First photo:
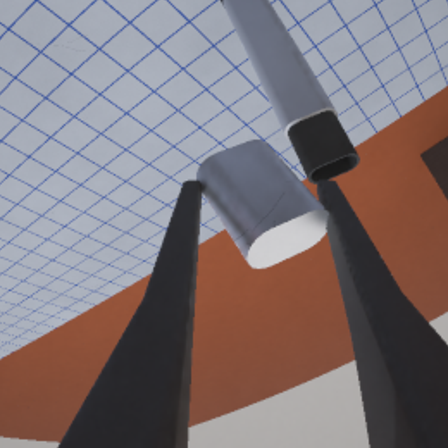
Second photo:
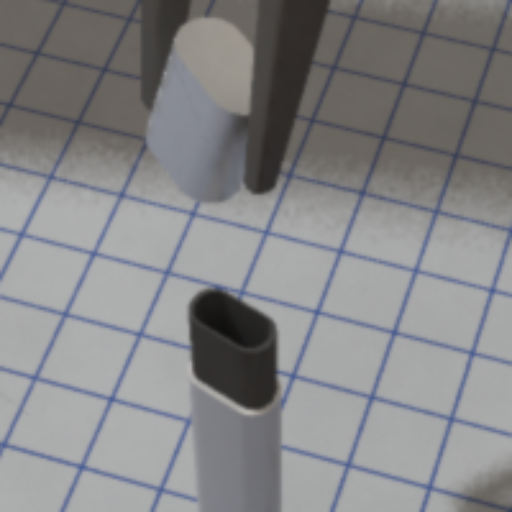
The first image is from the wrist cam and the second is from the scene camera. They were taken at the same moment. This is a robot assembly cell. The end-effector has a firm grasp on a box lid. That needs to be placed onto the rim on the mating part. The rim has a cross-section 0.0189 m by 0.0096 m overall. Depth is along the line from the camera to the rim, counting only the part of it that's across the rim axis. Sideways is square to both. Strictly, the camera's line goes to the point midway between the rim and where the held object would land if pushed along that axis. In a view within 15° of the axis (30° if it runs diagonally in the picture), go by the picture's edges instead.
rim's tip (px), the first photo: (334, 169)
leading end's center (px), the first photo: (233, 165)
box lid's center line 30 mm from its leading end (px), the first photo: (287, 236)
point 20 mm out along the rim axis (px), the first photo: (357, 216)
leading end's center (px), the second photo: (193, 157)
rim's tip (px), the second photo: (232, 319)
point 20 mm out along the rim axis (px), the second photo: (230, 258)
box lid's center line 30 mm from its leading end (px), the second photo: (225, 69)
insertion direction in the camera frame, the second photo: [0.01, 0.56, 0.83]
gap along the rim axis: 3.4 mm
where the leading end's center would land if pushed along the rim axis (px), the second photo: (194, 168)
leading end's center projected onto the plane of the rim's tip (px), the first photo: (230, 156)
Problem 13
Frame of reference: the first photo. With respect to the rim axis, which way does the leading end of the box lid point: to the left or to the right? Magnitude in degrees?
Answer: left, 14.0°
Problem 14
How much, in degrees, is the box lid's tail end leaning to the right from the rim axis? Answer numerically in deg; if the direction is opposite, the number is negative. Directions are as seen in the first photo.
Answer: 14.0
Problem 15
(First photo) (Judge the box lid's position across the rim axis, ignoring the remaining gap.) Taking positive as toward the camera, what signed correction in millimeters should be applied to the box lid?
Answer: -27.3 mm
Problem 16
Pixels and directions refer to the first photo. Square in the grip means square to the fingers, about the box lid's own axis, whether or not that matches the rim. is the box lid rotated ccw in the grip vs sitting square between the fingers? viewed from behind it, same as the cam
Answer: yes
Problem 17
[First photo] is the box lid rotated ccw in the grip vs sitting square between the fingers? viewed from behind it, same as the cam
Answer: yes
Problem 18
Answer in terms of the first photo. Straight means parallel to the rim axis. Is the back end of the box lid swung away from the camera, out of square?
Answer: No
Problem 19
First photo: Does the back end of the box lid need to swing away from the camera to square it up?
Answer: Yes
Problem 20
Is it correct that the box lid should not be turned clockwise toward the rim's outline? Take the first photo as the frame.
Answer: Yes
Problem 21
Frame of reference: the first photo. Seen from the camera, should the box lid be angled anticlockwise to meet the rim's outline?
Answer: Yes
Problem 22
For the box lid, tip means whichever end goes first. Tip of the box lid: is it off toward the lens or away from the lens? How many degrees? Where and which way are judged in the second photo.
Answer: Away from the lens, 5.2°
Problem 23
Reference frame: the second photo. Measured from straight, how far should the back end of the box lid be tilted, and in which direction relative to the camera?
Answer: 5.2°, away from the camera
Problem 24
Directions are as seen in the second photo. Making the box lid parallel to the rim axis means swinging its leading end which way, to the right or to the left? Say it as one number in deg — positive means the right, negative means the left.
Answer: 13.7
